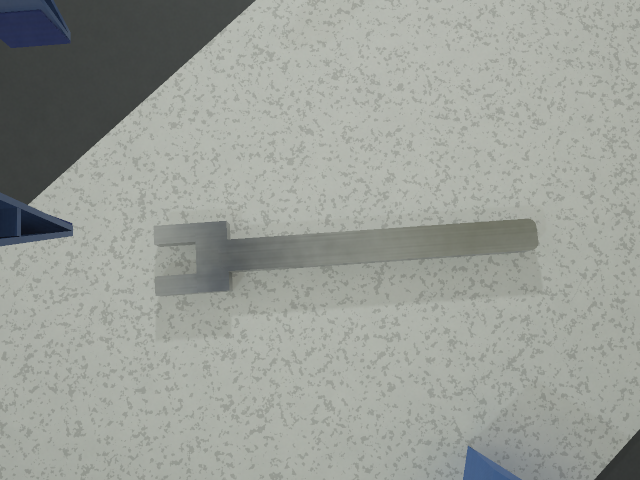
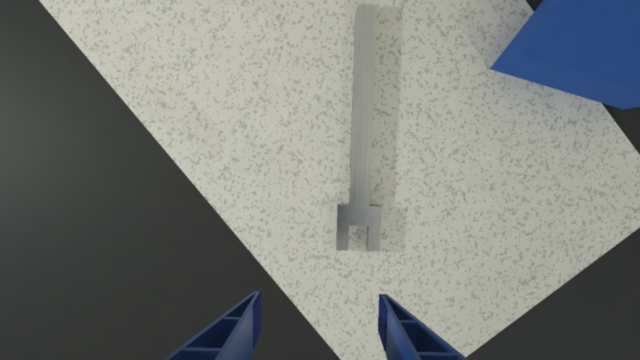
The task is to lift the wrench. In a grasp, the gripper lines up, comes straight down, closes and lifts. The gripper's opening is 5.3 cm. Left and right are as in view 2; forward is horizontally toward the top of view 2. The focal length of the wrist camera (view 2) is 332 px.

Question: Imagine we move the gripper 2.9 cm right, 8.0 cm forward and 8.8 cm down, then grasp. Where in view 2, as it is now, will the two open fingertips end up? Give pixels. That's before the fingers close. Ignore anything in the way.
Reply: (324, 141) and (400, 142)

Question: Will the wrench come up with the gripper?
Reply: No.

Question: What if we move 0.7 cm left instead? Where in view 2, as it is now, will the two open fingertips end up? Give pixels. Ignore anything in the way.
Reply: (247, 310) and (363, 312)

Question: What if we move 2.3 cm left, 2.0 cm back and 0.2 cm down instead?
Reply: (213, 348) and (327, 351)

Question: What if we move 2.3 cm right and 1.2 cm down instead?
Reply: (313, 298) and (421, 300)

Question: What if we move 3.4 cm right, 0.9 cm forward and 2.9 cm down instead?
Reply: (333, 269) and (432, 271)
